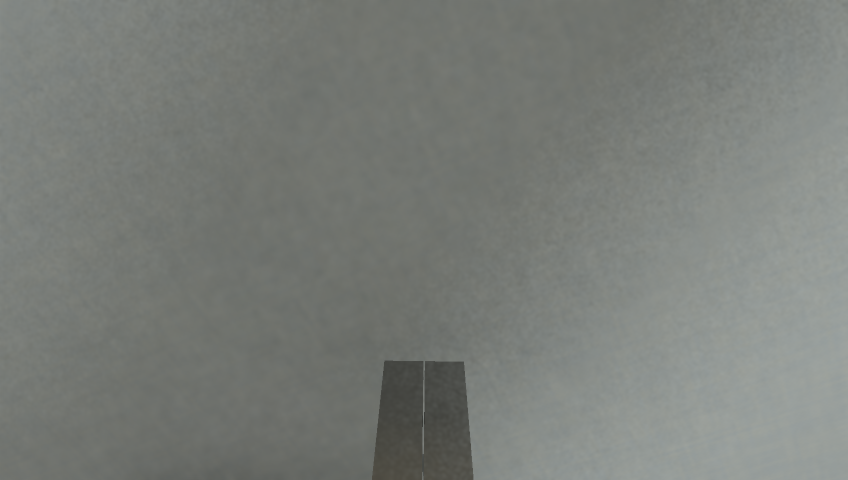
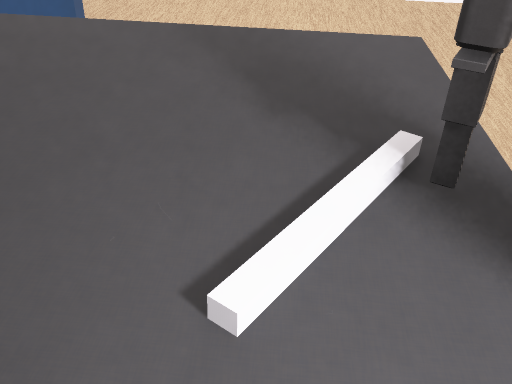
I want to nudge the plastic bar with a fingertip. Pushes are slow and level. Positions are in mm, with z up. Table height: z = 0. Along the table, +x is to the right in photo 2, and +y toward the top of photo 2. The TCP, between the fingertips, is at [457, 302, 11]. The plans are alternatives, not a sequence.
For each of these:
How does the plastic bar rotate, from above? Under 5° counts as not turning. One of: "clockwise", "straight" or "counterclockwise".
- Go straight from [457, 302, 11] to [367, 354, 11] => counterclockwise
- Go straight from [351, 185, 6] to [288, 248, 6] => clockwise
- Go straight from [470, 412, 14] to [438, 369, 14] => straight
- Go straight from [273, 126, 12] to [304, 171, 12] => straight
